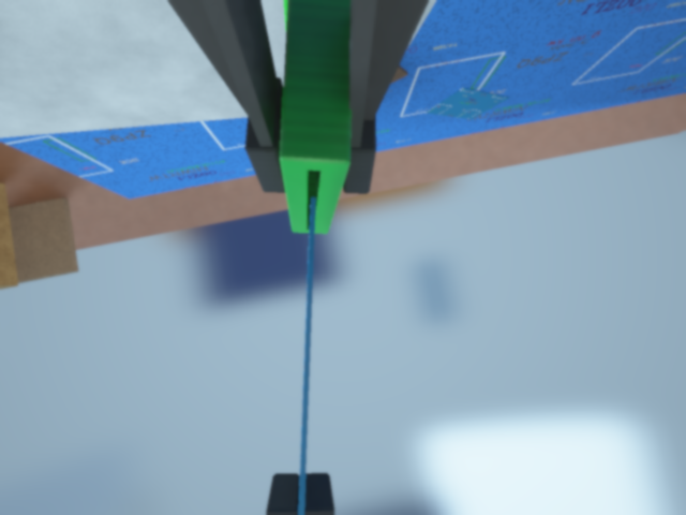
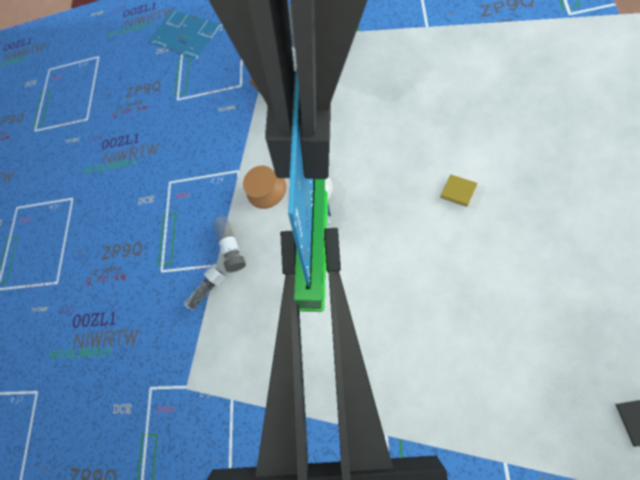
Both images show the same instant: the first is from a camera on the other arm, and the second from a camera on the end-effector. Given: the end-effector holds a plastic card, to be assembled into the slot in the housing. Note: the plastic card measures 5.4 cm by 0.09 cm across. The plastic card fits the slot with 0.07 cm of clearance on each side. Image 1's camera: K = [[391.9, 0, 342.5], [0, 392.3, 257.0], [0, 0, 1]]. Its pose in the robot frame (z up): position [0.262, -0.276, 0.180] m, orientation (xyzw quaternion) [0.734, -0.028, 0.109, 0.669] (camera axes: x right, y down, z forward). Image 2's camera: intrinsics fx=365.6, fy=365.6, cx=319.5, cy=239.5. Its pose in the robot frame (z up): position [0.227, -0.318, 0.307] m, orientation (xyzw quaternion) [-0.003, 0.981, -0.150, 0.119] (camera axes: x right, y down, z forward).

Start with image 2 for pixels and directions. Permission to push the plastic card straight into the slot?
Yes. It's lined up and straight, so push it straight in.
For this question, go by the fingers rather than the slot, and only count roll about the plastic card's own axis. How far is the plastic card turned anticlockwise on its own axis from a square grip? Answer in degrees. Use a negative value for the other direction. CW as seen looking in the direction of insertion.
0
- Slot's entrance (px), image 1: (311, 209)
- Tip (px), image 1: (311, 227)
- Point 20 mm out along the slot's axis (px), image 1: (308, 290)
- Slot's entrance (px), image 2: (310, 226)
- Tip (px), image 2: (310, 223)
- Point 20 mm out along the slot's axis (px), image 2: (309, 210)
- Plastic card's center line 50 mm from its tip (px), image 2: (305, 170)
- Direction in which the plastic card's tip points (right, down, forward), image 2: [0.01, 0.28, 0.96]
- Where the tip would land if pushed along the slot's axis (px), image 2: (310, 226)
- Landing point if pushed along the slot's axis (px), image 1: (311, 209)
